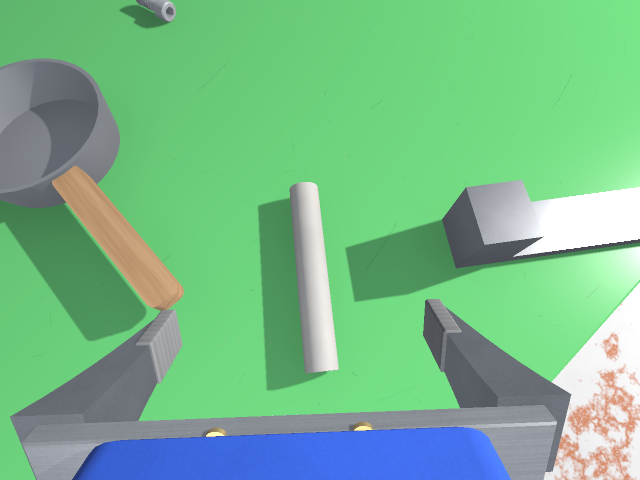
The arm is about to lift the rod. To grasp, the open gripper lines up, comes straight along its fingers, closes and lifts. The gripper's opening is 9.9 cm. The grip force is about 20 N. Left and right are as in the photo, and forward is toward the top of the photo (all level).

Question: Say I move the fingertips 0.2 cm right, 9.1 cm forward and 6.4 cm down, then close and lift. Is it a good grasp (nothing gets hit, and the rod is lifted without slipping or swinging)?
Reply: No.

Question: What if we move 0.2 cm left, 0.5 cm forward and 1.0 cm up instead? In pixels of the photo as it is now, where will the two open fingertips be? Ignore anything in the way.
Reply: (166, 311) and (424, 301)

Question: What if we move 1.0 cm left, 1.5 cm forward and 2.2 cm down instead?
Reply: (180, 302) and (387, 293)

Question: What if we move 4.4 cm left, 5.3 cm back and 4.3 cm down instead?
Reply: (105, 454) and (316, 446)

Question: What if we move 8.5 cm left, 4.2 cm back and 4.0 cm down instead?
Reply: (20, 428) and (229, 420)

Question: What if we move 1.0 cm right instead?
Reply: (204, 327) and (448, 317)

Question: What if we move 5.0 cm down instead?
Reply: (215, 339) and (399, 331)

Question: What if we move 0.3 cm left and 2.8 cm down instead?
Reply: (196, 334) and (402, 326)

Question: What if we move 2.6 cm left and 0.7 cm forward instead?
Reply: (119, 309) and (358, 299)
